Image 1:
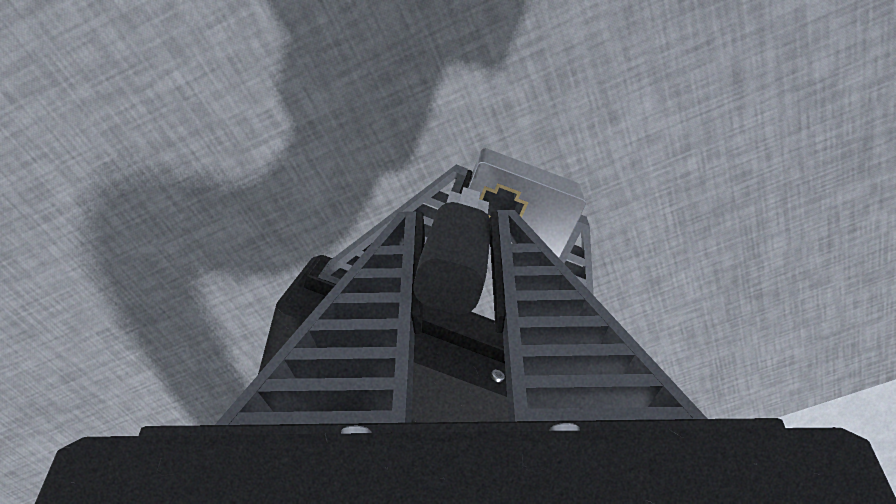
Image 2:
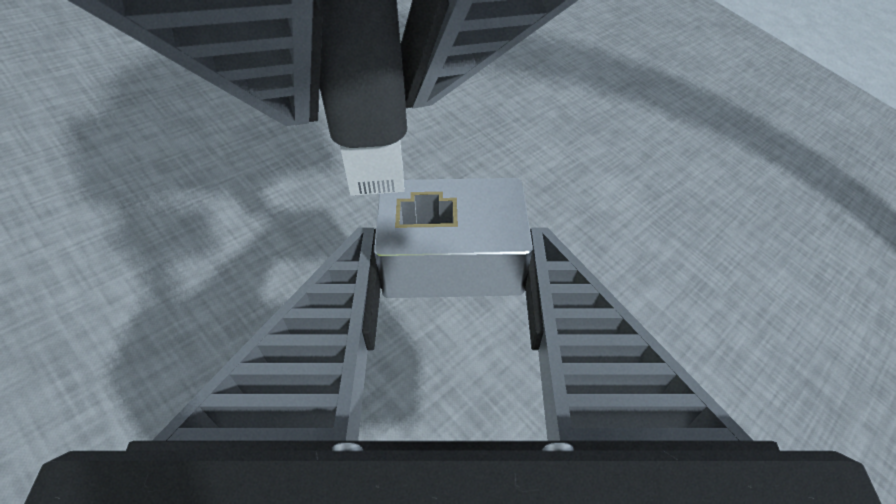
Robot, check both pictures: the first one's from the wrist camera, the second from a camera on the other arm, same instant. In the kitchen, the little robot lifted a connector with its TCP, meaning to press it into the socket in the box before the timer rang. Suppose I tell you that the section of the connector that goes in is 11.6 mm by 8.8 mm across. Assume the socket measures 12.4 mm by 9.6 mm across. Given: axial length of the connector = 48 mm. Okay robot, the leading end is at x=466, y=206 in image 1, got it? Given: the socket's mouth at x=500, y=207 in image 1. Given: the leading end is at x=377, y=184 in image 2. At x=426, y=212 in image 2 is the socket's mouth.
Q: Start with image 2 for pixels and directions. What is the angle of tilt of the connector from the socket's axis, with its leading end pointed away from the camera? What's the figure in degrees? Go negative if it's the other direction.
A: 0.0
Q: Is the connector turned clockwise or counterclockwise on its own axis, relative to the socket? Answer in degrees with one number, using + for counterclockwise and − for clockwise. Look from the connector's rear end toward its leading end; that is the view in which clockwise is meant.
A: +4.2
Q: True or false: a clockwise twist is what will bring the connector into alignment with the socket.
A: True
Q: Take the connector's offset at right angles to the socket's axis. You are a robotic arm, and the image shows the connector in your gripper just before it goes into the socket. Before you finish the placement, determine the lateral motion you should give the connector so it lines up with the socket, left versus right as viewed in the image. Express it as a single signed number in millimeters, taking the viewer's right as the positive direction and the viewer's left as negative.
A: +10 mm
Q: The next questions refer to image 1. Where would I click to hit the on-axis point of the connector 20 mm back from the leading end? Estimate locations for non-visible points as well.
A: x=460, y=233
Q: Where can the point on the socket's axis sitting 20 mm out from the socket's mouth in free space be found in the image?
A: x=499, y=233
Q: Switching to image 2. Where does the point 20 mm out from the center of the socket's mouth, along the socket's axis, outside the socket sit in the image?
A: x=422, y=144
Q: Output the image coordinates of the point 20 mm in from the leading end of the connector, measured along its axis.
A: x=365, y=106
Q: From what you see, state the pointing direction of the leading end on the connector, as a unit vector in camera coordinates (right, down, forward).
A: [0.00, 0.63, 0.78]
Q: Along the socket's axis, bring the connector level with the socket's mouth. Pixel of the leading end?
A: x=381, y=213
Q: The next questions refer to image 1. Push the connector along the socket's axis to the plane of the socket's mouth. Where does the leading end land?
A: x=469, y=196
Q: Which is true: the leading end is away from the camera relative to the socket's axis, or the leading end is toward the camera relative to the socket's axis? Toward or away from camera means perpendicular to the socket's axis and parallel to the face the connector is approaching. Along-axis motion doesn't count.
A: Toward
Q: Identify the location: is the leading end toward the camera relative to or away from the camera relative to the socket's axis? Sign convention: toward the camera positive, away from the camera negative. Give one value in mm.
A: +2
